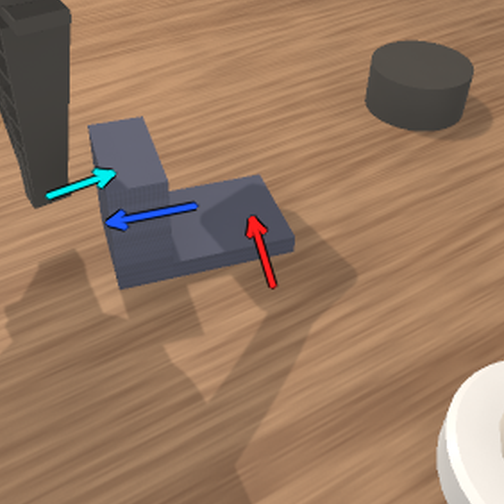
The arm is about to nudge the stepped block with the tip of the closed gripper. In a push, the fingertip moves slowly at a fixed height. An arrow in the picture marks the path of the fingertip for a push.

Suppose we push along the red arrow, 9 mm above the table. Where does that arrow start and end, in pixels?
From (272, 285) to (252, 219)

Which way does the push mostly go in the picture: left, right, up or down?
up

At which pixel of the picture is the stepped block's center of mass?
(157, 208)

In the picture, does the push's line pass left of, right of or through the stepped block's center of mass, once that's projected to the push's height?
Right of it

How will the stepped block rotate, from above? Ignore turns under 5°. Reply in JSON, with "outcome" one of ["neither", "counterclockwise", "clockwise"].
{"outcome": "counterclockwise"}
